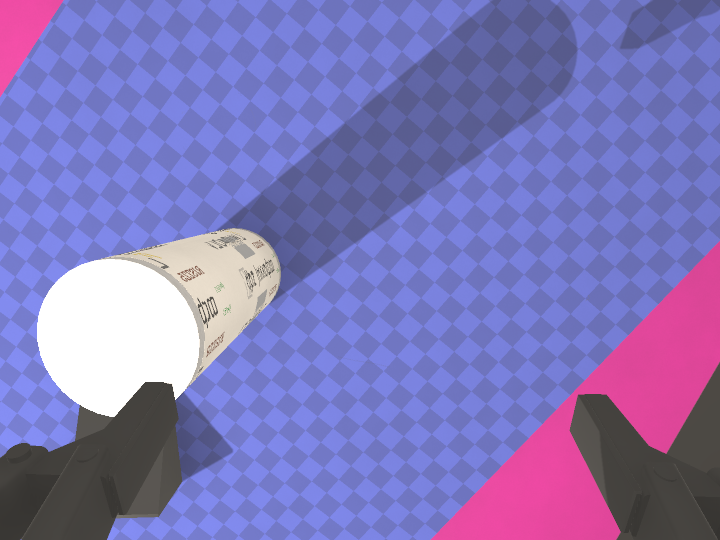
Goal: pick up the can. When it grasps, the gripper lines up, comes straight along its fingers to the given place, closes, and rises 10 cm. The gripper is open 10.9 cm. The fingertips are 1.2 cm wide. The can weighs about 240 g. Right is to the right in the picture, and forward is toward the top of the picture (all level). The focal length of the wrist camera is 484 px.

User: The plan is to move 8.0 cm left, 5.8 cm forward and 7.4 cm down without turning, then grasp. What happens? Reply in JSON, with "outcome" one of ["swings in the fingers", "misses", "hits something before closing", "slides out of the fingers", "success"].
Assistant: {"outcome": "slides out of the fingers"}

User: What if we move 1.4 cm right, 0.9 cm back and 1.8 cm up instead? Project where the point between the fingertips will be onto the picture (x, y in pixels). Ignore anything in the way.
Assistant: (431, 476)

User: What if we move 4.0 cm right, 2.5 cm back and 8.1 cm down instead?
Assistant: (462, 380)

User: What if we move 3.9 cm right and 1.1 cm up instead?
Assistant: (529, 427)

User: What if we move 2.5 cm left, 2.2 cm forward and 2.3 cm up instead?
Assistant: (259, 357)

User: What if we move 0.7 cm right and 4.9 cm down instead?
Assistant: (392, 349)

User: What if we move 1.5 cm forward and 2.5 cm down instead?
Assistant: (372, 329)

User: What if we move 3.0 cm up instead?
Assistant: (370, 467)
